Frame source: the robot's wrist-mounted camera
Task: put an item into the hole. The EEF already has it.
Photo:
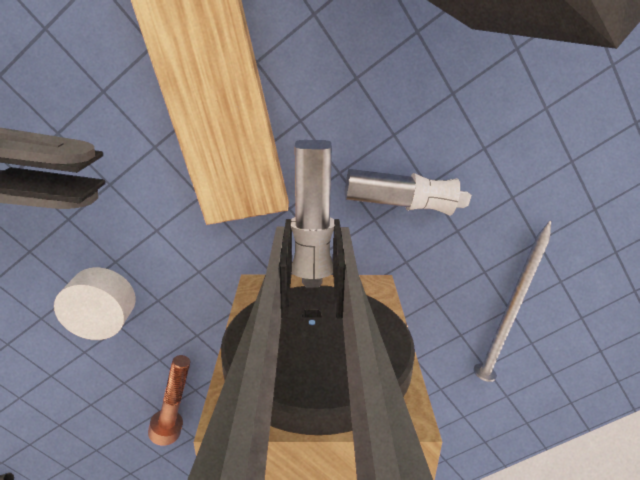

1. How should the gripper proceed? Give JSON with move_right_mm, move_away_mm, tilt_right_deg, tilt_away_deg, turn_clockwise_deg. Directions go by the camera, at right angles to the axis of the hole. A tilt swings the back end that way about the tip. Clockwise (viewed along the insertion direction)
{"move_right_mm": 0.0, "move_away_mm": 0.0, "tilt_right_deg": 0, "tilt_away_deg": 0, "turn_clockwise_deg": 0}
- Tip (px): (312, 284)
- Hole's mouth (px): (312, 313)
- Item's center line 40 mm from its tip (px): (313, 163)
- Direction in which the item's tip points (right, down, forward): [-0.01, 0.89, 0.45]
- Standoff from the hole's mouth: 11.2 mm
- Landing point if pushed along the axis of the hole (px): (312, 313)
